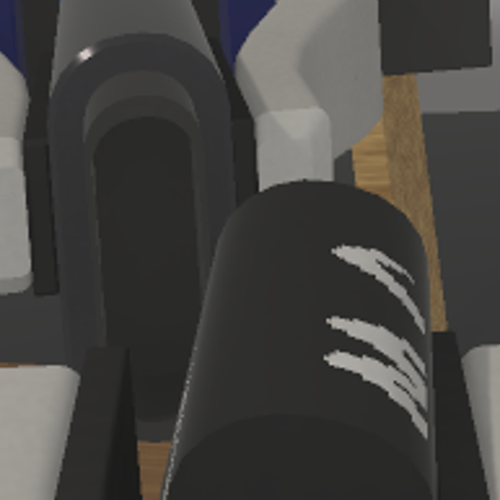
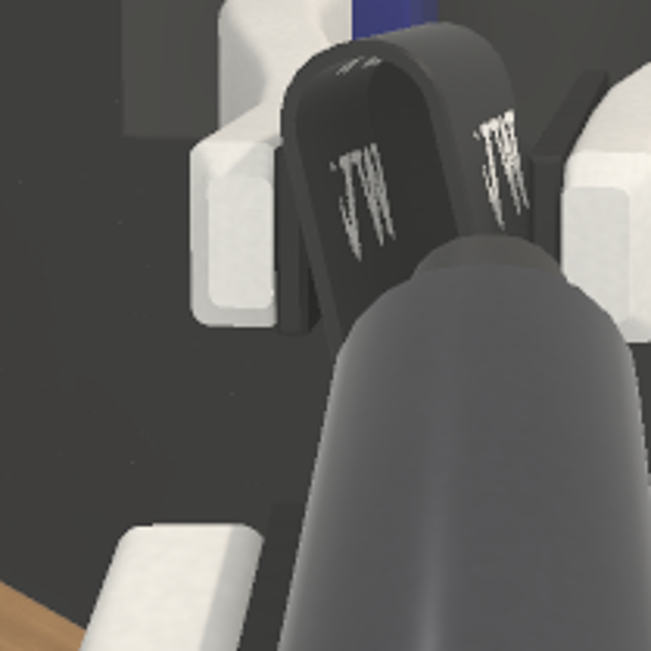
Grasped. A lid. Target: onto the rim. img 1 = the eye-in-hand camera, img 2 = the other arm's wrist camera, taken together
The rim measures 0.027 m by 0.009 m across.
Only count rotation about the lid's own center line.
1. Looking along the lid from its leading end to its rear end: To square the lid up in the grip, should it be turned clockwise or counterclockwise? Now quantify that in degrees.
14.4 deg clockwise
